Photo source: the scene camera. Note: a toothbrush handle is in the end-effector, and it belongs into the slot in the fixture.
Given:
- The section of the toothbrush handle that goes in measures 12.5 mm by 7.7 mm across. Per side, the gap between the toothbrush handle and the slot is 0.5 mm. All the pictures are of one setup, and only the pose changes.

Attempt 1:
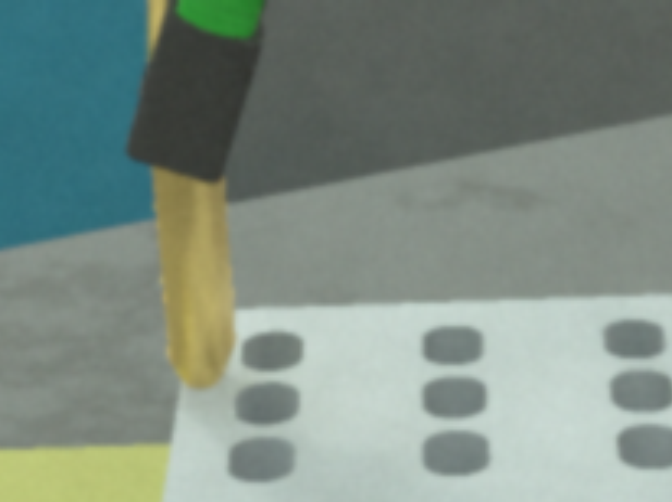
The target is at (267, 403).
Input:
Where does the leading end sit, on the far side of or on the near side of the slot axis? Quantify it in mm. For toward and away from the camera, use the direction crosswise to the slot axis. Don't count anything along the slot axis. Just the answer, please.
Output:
far side, 8.1 mm
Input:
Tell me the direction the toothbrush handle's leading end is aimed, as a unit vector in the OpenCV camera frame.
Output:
[0.04, 0.84, 0.54]
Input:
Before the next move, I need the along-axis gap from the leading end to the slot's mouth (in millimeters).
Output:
0.7 mm

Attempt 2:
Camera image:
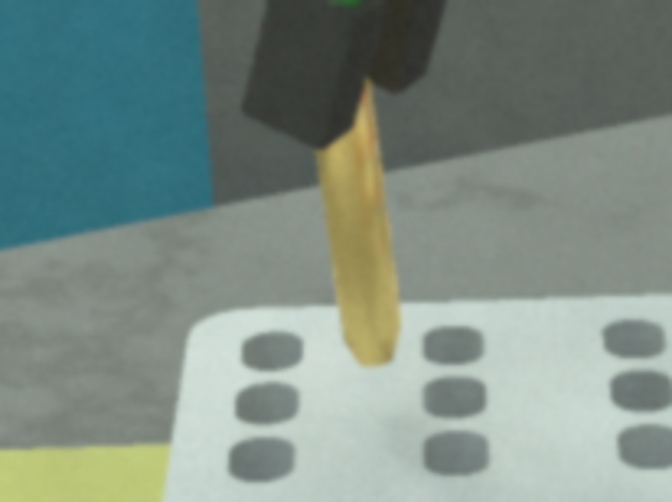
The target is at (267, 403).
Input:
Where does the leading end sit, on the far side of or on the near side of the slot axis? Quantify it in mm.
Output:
near side, 2.4 mm
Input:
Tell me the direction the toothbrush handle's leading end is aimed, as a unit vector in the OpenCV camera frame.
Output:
[0.13, 0.91, 0.40]
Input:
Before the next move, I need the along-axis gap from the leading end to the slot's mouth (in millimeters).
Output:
6.7 mm

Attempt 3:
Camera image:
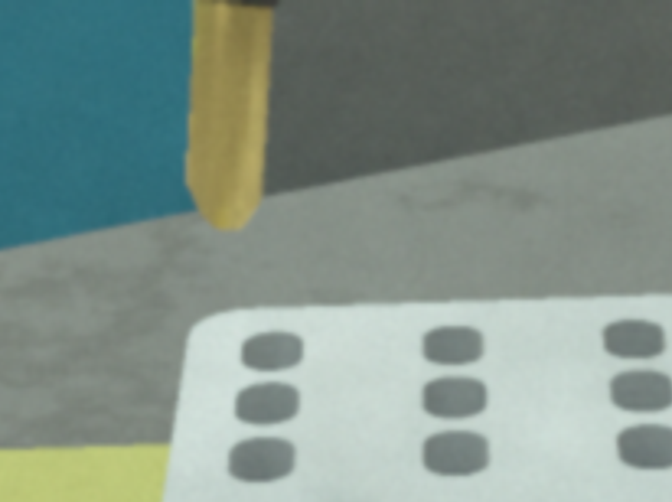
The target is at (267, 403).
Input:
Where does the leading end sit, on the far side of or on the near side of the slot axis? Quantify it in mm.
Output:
far side, 0.6 mm
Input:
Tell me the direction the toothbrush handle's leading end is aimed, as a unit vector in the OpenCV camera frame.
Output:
[-0.08, 0.82, 0.57]
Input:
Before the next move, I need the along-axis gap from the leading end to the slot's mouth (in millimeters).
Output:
26.5 mm

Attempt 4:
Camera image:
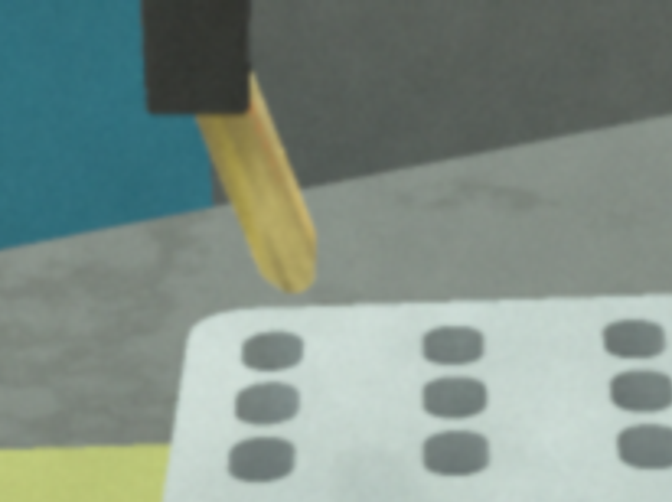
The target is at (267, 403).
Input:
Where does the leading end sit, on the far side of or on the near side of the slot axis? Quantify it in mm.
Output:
far side, 1.3 mm
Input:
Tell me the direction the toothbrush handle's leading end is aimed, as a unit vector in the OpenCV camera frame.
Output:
[0.30, 0.68, 0.67]
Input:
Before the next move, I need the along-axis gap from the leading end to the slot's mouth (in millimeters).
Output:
17.5 mm
